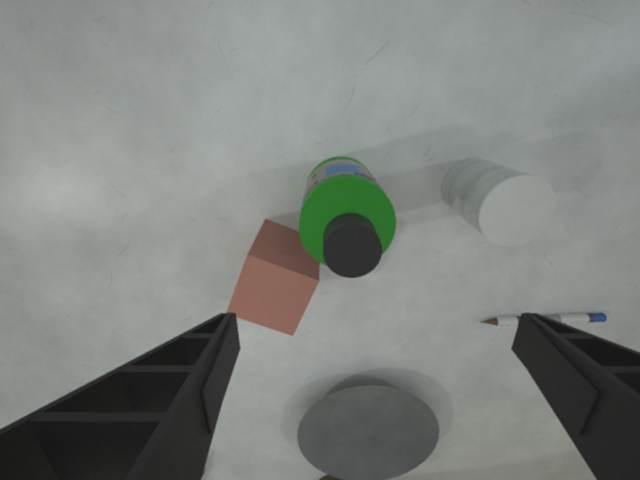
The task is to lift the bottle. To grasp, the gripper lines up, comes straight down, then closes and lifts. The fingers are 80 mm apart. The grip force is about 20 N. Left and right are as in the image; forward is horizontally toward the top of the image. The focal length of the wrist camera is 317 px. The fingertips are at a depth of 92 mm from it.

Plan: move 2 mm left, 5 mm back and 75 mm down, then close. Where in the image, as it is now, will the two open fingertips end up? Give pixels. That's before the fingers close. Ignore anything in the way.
(271, 243) and (428, 243)

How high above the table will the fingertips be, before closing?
99 mm

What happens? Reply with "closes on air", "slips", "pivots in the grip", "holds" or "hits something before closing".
holds
